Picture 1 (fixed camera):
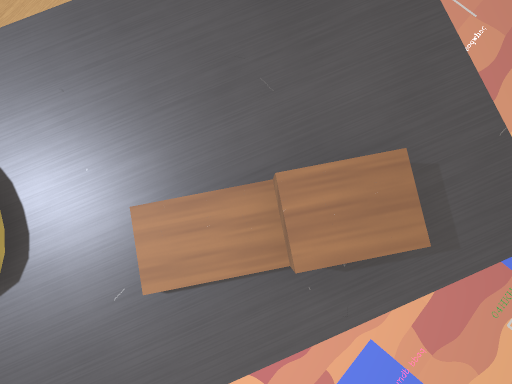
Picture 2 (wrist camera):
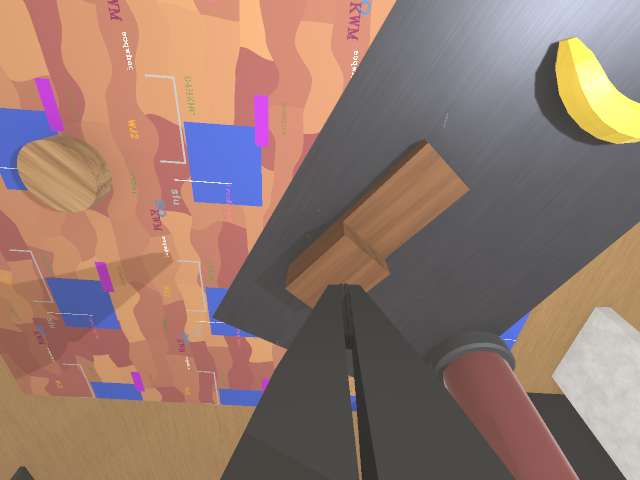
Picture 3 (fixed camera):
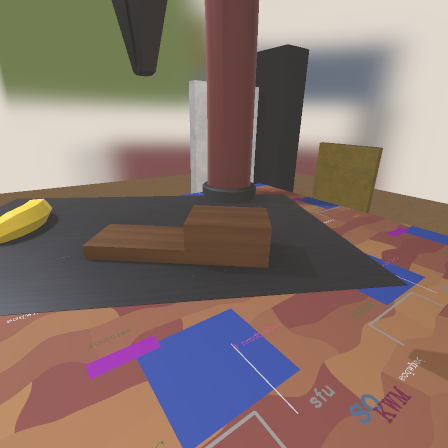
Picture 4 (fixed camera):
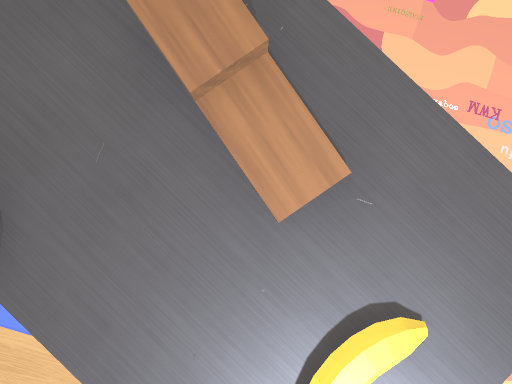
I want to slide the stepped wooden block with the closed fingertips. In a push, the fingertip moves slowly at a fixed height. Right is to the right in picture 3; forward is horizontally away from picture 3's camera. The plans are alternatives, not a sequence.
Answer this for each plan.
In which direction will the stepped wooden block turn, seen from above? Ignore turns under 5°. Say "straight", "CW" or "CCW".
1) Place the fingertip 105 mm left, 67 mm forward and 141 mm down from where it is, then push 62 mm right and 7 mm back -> straight
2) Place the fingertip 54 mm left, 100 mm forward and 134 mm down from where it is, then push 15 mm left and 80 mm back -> CCW
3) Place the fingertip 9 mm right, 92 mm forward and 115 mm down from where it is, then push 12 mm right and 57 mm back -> straight
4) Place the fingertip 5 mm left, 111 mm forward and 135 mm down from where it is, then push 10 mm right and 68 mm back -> CCW
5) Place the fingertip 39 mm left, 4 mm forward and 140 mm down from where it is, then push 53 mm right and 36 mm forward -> CW
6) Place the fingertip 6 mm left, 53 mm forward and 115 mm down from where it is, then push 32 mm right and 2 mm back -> straight
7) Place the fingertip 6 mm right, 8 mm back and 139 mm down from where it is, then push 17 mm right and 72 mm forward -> CW
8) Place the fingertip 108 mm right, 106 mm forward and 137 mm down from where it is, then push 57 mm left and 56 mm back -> CW
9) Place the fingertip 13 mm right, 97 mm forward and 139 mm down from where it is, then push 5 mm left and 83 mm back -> CCW
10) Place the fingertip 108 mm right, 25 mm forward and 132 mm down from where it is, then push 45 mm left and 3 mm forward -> CW
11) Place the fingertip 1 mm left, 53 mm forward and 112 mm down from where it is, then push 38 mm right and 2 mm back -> straight
